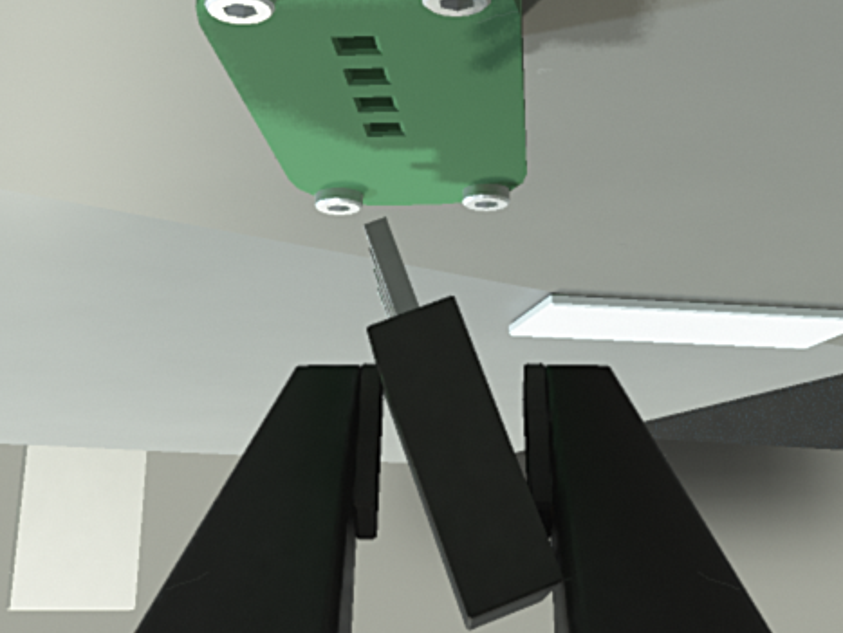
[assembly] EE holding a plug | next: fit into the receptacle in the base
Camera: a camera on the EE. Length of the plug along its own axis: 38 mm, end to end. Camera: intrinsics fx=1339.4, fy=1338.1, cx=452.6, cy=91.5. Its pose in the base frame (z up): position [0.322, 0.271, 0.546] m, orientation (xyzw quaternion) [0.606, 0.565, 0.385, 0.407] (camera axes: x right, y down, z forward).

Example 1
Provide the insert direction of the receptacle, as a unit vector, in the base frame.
[0.00, 0.00, -1.00]
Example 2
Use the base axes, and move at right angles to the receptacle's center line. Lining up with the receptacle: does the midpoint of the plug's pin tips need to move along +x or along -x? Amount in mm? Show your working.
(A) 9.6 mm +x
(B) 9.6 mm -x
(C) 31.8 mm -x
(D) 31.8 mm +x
Move right ≈ -1.3 mm, along [0.12, 0.99, 0.00]
Move to the far side ≈ -9.5 mm, along [0.99, -0.12, 0.00]
x: -1.3 × 0.12 + -9.5 × 0.99 = -9.6 mm
Answer: B
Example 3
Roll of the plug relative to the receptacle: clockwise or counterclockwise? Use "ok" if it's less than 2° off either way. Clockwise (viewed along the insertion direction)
clockwise
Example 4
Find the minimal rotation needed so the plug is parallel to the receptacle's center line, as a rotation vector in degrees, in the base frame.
[20, 0, 0]
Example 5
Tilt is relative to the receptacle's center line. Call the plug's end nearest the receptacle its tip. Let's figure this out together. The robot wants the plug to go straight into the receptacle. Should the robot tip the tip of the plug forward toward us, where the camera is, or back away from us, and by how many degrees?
Forward toward us, 3 degrees.
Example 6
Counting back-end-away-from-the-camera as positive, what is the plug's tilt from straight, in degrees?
-3 degrees
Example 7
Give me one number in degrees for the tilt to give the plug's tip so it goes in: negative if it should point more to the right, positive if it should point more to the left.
-20°
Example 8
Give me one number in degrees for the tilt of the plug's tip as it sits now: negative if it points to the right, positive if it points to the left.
+20°
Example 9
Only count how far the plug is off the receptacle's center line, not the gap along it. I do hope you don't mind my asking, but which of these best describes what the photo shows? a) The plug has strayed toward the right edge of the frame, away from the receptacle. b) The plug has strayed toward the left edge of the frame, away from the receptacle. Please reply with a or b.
a
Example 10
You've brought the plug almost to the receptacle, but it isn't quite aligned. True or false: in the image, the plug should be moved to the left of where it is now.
True
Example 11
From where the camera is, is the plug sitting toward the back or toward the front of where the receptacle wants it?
back
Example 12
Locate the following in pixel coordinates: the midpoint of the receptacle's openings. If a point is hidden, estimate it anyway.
(371, 91)
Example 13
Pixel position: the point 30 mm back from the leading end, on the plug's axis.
(480, 526)
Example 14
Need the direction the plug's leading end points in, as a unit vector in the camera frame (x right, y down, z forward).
[-0.35, -0.86, 0.38]
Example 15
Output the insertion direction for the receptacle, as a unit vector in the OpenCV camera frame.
[-0.01, -0.93, 0.37]
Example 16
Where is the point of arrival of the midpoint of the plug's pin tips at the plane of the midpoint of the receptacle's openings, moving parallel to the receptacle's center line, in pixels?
(383, 122)
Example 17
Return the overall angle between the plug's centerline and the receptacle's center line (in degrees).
20°
